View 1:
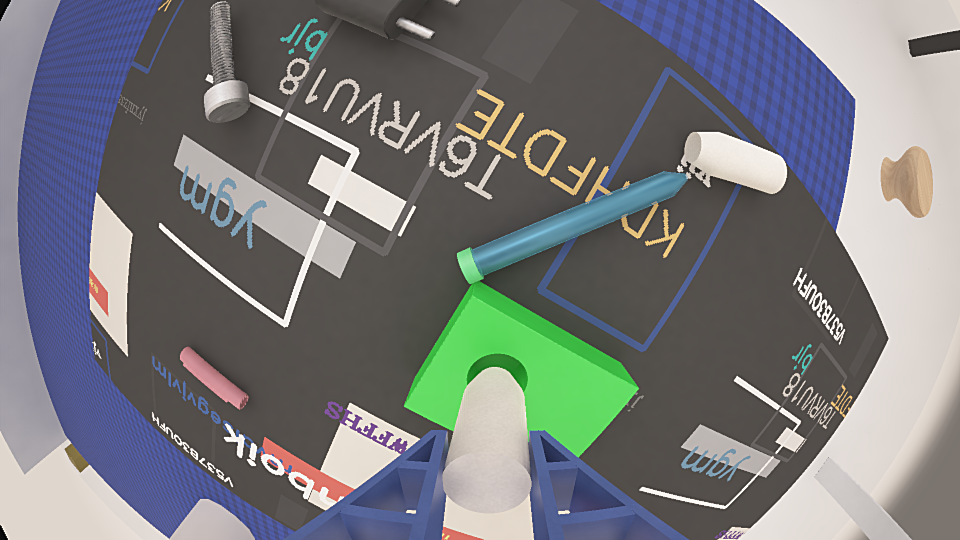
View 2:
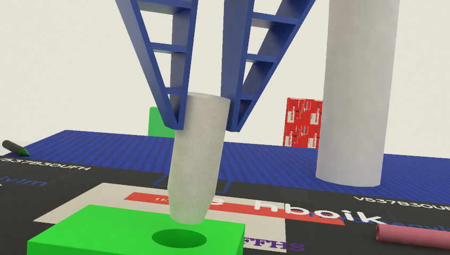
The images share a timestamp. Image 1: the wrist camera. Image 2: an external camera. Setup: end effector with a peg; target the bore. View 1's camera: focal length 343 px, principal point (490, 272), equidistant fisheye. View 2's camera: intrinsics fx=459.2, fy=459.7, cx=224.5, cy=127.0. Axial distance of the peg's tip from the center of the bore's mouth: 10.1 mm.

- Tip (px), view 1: (495, 384)
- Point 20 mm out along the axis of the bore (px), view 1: (498, 411)

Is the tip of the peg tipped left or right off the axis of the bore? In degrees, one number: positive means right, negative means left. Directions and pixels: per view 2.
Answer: -4

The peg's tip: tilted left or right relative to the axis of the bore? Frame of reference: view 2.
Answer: Left
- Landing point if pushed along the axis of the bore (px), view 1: (494, 370)
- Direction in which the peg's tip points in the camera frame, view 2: [-0.16, 0.97, 0.16]
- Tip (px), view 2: (186, 218)
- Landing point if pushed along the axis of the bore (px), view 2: (185, 241)

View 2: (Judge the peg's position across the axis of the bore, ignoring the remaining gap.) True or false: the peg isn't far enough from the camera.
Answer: True

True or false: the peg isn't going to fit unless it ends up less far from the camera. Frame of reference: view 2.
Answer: False
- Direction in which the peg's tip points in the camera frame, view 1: [0.05, -0.14, 0.99]
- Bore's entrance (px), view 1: (497, 380)
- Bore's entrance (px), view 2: (179, 238)

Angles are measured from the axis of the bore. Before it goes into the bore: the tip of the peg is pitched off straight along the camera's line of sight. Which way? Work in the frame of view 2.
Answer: Away from the lens

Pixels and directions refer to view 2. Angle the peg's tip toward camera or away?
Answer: toward
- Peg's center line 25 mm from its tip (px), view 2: (196, 159)

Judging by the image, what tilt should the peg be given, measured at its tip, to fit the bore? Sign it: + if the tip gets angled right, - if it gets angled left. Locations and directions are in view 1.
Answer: -3°

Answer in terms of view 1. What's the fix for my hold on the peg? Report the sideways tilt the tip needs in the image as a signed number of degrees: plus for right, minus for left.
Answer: -3°
